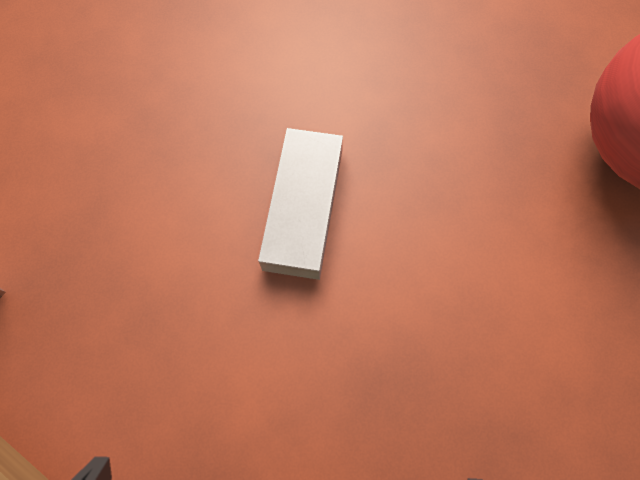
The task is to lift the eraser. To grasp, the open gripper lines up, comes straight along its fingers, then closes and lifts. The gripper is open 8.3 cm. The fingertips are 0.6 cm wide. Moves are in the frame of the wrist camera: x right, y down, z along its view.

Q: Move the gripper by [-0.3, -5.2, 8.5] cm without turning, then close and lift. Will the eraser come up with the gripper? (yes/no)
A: no

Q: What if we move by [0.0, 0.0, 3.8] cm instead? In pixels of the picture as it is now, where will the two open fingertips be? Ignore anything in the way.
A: [157, 416] and [432, 432]
